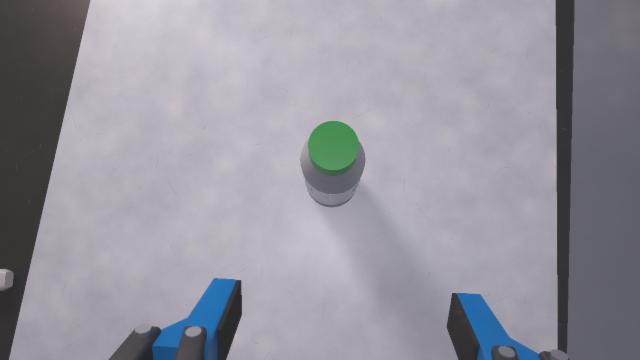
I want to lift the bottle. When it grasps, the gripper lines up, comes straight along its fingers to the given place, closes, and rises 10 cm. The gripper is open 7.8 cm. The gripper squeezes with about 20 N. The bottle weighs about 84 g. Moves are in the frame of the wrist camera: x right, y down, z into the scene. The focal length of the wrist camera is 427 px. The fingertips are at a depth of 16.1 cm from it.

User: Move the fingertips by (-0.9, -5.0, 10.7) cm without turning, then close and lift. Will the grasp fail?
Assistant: No.

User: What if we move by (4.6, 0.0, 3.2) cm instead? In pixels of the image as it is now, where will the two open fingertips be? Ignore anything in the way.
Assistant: (356, 277) and (530, 288)

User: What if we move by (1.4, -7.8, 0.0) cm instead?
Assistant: (279, 92) and (487, 102)

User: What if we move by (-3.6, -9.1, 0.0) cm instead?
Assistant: (147, 56) and (353, 66)

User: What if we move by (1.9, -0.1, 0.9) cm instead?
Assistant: (293, 288) and (490, 300)

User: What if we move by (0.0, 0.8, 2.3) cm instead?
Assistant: (251, 299) and (432, 311)

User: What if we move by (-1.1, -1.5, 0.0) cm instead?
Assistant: (214, 257) and (420, 269)

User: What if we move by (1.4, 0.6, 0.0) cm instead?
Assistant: (279, 314) and (486, 327)

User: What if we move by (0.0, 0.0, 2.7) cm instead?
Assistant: (253, 280) and (430, 290)
